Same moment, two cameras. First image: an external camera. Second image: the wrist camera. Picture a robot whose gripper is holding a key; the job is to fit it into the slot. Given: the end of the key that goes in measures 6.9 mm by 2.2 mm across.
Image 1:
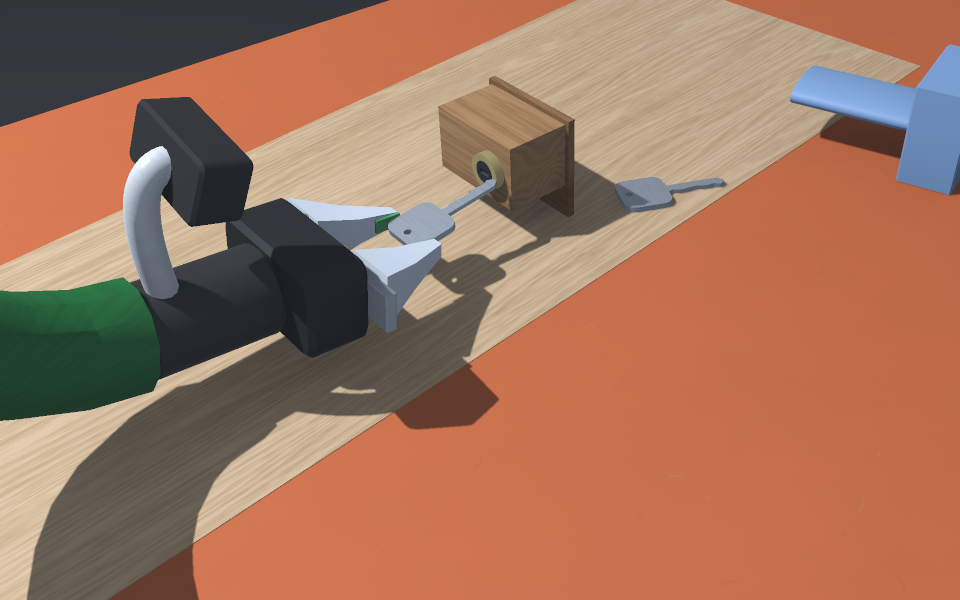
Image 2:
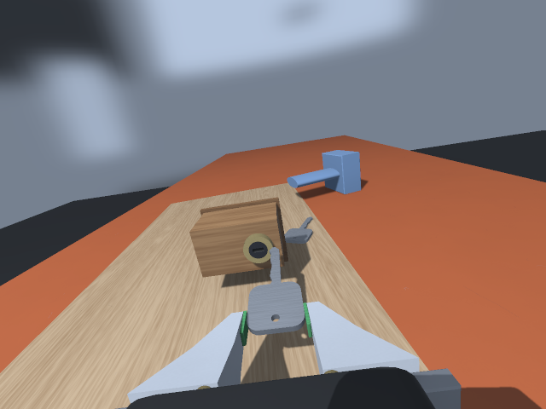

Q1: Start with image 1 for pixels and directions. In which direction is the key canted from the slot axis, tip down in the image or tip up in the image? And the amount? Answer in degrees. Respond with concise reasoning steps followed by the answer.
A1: Tip at (495, 181)
50 mm back along its center line: (416, 229)
If it were straight, that would be at (415, 218)
The difference has a component of 10.2 px down in the image
At about 2.05 px/mm, that's 10.2 / 2.05 = 5.0 mm
Its rear end leans asin(5.0 / 50) = 6° that way, so its tip points up in the image
So: 6 degrees up
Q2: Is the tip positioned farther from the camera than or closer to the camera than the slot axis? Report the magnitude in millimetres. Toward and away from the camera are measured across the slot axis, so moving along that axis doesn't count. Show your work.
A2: Image 1: tip at (495, 181), slot at (484, 172)
Image 2: tip at (273, 248), slot at (258, 250)
Let g be the gap along the axis, d the offset away from image 1's camera, and s the offset downward in image 1
s ≈ 6.6 mm
In image 1 it looks -3.3 mm out along the axis: 0.86 g + 0.51 d = -3.3
In image 2 it looks 10.4 mm across the axis (right is positive): -0.59 d + 0.81 s = 10.4
Solving: g = 1.2 mm, d = -8.6 mm
So: 8.6 mm closer
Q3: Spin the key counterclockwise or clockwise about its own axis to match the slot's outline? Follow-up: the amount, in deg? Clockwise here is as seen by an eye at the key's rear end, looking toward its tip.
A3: 0 degrees
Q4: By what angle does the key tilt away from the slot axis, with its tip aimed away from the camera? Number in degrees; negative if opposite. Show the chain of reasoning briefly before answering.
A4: Tip at (495, 181)
50 mm back along its center line: (416, 229)
If it were straight, that would be at (415, 218)
The difference has a component of 4.2 px farther from the camera
At about 0.91 px/mm, that's 4.2 / 0.91 = 4.6 mm
Its rear end leans asin(4.6 / 50) = 5° that way, so its tip points closer to the camera
So: -5
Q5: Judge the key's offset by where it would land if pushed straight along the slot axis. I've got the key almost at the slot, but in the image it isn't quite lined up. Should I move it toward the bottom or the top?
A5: top
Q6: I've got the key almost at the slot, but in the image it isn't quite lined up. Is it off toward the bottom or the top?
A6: bottom
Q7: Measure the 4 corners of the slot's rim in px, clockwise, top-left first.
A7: (479, 167), (488, 173), (488, 177), (479, 171)
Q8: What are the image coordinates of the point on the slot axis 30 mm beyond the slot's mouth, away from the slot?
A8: (437, 193)
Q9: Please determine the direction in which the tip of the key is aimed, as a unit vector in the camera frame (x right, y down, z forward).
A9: [0.78, -0.51, 0.37]
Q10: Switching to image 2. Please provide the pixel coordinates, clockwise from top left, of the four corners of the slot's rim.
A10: (252, 249), (263, 247), (264, 251), (253, 252)
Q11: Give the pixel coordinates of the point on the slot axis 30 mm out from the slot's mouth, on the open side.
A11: (255, 276)
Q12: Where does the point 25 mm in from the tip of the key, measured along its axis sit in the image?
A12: (274, 274)
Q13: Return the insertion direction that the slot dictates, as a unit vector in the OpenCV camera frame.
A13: [0.00, -0.32, 0.95]
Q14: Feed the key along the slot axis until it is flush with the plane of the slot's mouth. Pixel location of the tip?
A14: (273, 247)
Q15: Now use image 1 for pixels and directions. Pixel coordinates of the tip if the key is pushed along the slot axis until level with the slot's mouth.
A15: (497, 180)
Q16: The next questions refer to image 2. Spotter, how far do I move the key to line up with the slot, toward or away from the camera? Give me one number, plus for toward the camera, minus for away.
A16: -2.4 mm
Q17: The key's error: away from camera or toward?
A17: Toward the camera.
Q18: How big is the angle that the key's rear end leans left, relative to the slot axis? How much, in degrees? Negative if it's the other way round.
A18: -1
